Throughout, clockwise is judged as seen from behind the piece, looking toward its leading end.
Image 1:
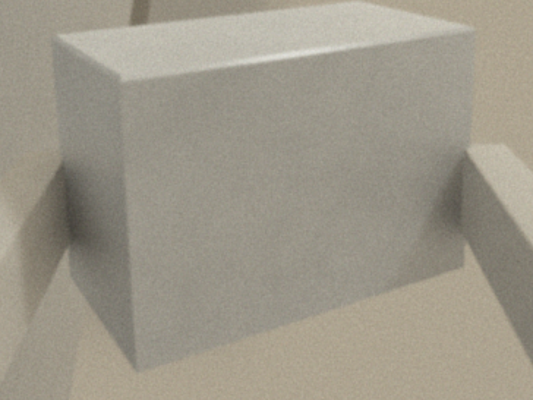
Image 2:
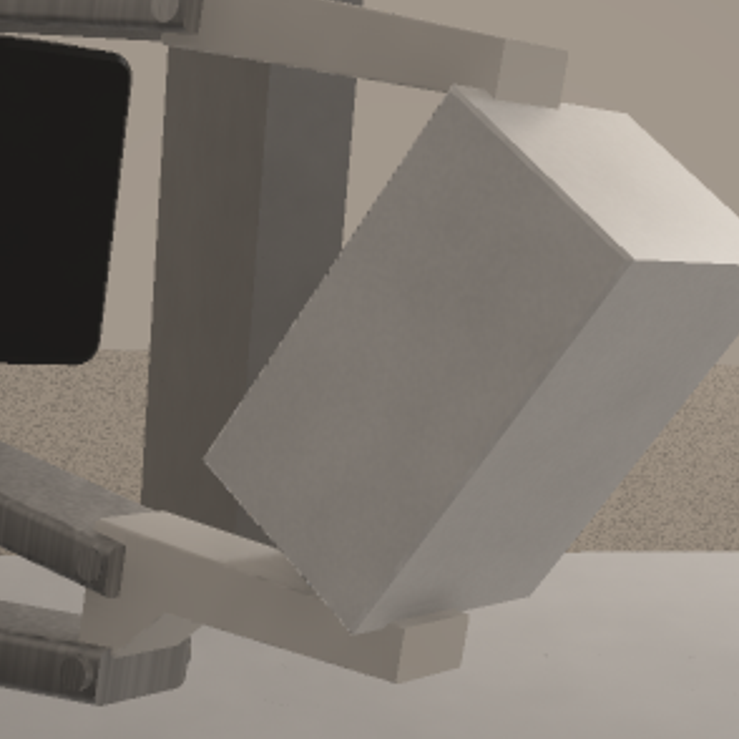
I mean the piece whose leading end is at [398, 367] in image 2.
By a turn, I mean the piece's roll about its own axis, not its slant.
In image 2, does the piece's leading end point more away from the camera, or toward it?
toward

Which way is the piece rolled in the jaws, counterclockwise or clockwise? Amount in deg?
counterclockwise, 29 degrees
